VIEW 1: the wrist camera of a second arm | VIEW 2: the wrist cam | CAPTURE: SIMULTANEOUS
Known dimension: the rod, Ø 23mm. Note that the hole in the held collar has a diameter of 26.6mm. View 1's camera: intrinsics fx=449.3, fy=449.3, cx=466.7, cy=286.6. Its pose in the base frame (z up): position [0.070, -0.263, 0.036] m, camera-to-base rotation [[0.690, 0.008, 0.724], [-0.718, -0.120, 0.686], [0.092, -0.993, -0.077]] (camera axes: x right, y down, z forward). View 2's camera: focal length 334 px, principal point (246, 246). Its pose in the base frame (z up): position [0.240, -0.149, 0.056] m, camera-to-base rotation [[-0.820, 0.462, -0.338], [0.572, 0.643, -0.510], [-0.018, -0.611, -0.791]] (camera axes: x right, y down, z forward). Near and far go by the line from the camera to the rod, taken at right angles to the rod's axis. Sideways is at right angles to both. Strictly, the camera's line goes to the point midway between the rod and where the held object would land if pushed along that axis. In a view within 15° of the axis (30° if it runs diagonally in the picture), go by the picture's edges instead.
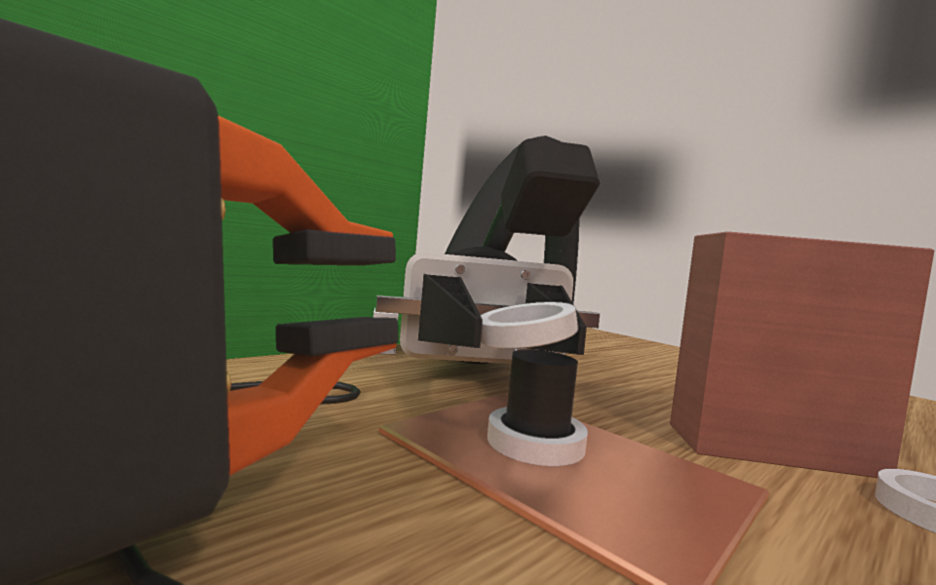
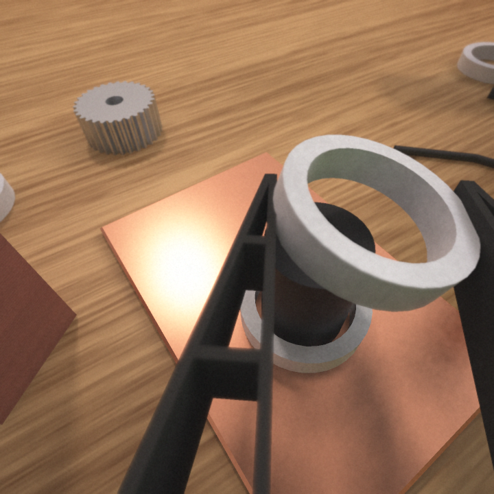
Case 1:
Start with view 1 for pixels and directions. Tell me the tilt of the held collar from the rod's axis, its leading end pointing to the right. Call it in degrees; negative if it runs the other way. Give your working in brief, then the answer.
Leading end at (527, 333)
10 mm back along its center line: (524, 306)
If it were straight, that would be at (530, 305)
The difference has a component of 6.4 px to the left
At about 2.86 px/mm, that's 6.4 / 2.86 = 2.2 mm
Its rear end leans asin(2.2 / 10) = 13° that way, so its leading end points to the right
Answer: 13
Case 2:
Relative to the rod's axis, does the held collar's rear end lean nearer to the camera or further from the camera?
nearer
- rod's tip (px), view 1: (544, 357)
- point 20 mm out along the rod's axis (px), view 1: (550, 301)
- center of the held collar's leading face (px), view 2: (360, 227)
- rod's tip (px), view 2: (318, 241)
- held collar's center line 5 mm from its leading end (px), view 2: (374, 208)
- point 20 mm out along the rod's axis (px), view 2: (337, 163)
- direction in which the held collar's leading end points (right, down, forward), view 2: [-0.23, 0.60, 0.77]
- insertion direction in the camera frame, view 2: [0.02, 0.61, 0.79]
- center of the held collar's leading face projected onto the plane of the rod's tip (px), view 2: (350, 251)
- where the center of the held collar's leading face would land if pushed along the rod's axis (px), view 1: (525, 354)
